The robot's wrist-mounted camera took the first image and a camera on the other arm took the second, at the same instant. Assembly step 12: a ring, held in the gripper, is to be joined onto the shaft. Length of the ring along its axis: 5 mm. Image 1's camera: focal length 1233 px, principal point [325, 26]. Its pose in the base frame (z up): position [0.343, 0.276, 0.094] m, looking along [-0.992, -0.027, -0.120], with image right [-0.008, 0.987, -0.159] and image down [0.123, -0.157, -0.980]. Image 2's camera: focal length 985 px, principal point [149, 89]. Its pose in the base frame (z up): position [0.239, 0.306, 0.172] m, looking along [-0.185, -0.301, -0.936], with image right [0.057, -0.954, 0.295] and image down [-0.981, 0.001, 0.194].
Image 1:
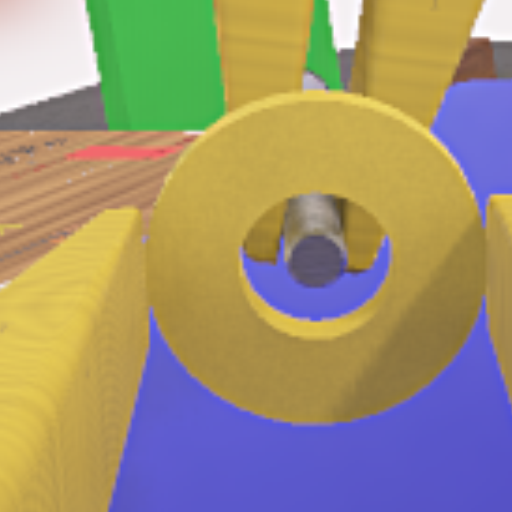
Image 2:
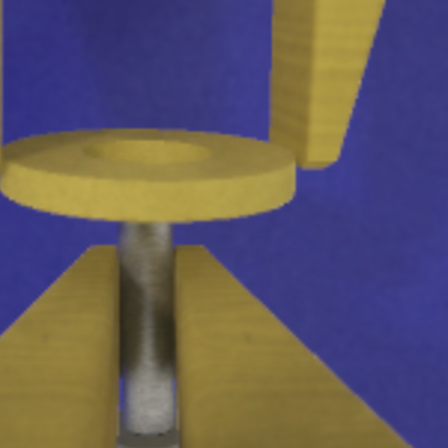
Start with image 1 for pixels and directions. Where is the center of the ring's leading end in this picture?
[316, 250]

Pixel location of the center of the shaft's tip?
[316, 260]

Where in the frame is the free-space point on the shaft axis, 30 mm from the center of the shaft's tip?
[334, 372]

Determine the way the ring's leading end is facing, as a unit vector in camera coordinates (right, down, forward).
[-0.02, -0.20, 0.98]

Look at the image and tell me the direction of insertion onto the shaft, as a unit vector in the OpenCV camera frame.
[-0.06, -0.17, 0.98]

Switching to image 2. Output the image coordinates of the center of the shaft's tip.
[144, 192]

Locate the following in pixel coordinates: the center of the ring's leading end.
[146, 186]

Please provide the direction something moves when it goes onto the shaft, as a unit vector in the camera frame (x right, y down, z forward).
[0.02, 0.99, 0.15]

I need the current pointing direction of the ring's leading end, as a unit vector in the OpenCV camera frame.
[-0.02, 0.99, 0.11]

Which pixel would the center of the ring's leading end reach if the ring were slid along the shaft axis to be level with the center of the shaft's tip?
[147, 195]

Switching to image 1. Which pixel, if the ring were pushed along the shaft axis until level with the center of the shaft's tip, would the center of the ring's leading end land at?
[315, 247]

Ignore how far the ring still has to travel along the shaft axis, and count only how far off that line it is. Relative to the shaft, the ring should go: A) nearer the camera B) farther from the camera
B

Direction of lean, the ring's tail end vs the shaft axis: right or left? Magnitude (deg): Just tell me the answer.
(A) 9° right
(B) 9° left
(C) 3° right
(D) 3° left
D
